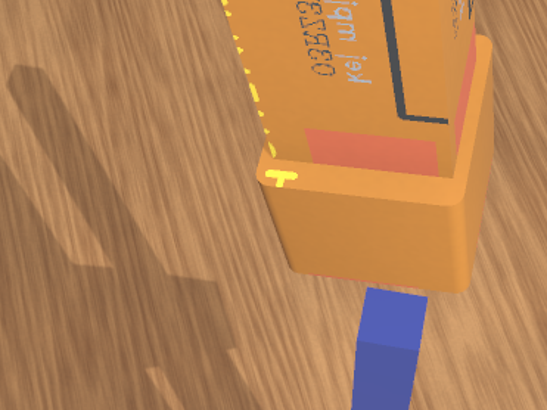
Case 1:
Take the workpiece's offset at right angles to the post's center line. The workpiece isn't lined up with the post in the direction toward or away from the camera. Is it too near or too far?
Too near
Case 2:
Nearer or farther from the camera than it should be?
nearer
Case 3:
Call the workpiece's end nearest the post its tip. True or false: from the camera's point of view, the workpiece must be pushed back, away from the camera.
True
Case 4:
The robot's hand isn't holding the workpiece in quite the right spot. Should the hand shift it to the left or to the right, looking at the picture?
It should shift it to the right.
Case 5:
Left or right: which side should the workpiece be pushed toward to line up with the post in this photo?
right
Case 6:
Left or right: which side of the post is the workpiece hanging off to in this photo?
left
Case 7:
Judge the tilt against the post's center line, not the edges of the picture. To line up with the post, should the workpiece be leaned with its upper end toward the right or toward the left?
Its upper end should be leaned toward the right.
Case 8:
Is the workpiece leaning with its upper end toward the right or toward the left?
Its upper end is leaning toward the left.
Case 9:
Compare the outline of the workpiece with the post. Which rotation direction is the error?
Clockwise
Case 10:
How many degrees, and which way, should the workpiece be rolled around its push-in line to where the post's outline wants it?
2° counterclockwise.
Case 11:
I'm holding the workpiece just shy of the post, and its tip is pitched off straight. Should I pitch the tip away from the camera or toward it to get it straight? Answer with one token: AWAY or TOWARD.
TOWARD
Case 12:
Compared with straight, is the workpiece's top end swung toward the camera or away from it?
The top end is swung toward the camera.
